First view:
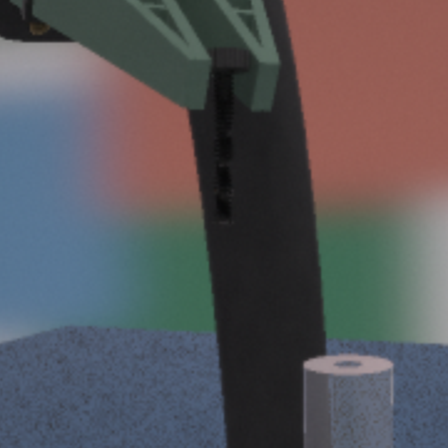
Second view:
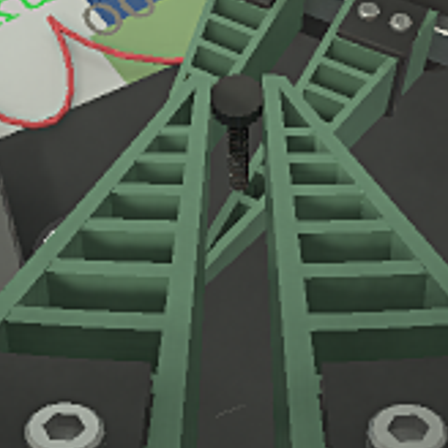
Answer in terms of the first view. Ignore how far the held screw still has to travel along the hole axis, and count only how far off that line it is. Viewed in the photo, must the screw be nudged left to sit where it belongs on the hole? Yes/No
No

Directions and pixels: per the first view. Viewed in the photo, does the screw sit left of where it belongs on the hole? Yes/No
Yes

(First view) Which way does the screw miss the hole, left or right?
left
